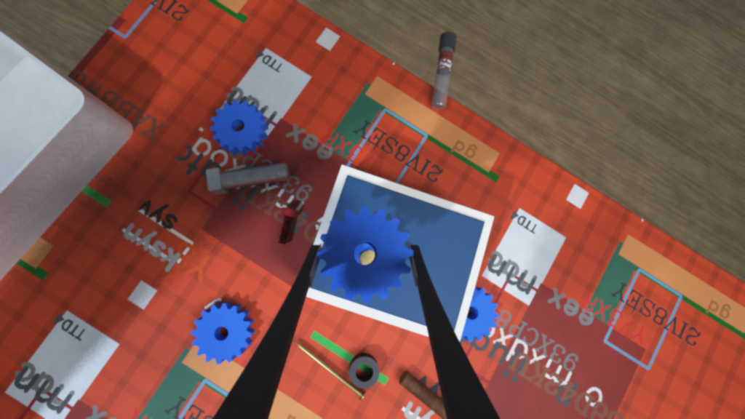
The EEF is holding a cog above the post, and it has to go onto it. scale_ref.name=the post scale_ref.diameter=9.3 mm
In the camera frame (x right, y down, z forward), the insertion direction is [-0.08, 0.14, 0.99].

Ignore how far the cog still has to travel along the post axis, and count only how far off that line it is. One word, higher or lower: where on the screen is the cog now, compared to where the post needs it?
higher

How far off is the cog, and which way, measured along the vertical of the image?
2.1 mm toward the top

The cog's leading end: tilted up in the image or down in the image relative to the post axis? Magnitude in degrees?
0°
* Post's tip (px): [369, 258]
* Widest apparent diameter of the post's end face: 17 px
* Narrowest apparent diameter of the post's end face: 16 px
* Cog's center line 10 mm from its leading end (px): [365, 253]
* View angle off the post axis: 4°
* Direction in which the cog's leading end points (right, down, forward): [-0.08, 0.14, 0.99]
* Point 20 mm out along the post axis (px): [371, 258]

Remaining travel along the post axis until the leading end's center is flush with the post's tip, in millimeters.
Hard to tell when looking along the axis: roughly 15 to 36 mm. A look from the side would help.
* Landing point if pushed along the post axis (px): [361, 254]
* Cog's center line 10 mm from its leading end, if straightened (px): [365, 253]
